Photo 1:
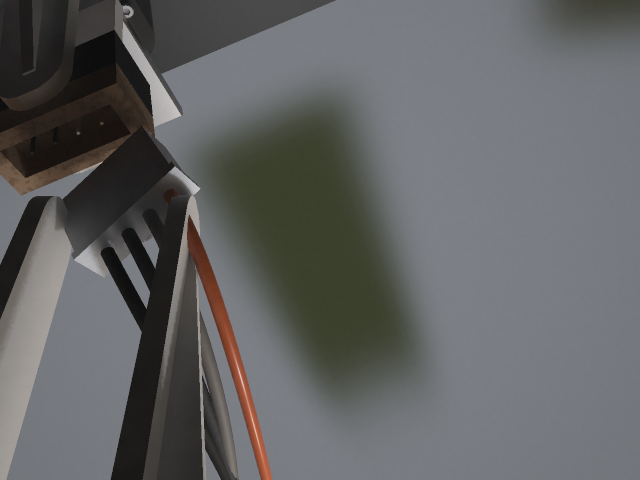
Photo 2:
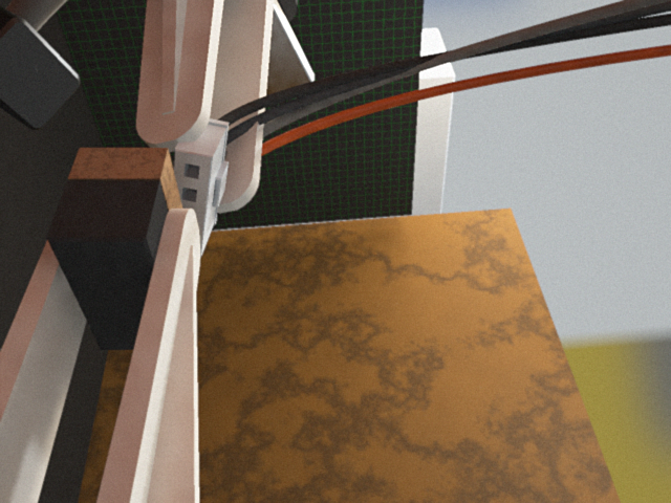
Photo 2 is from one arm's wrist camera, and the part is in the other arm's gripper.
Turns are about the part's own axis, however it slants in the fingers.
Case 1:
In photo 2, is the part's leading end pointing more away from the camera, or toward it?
Toward
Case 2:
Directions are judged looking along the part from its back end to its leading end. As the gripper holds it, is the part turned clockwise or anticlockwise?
Anticlockwise
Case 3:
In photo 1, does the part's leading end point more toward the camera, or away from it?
Away
